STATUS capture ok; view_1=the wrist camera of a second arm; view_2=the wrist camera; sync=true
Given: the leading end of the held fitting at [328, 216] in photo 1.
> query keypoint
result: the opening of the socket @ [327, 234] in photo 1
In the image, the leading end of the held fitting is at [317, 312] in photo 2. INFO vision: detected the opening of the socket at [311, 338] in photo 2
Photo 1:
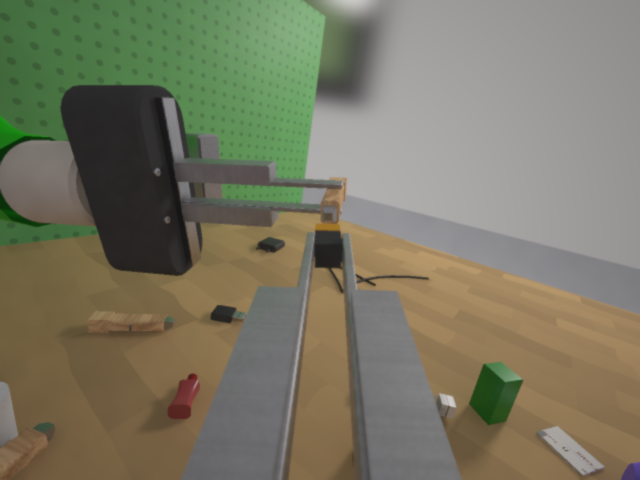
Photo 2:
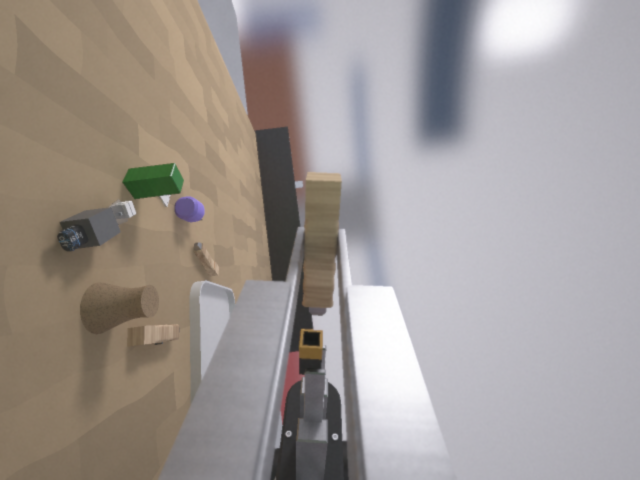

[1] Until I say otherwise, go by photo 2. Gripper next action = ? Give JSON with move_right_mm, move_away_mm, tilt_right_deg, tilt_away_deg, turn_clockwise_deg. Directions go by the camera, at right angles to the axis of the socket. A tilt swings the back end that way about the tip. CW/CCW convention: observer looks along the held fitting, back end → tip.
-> {"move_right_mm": -2.5, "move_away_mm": -1.0, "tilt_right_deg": 0, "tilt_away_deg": -8, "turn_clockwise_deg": 0}
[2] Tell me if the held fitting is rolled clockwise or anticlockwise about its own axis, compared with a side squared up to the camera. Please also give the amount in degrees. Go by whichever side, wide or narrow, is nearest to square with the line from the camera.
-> 0 deg
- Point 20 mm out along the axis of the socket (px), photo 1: [326, 220]
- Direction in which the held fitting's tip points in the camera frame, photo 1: [-0.15, 0.40, -0.90]
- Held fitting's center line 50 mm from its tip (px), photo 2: [321, 220]
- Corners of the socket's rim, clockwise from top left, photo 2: [303, 331], [320, 332], [319, 346], [302, 345]
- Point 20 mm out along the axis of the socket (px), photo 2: [312, 312]
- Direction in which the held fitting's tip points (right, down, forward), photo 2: [-0.03, 0.91, 0.42]
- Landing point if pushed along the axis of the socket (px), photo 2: [316, 337]
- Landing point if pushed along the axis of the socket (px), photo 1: [329, 230]
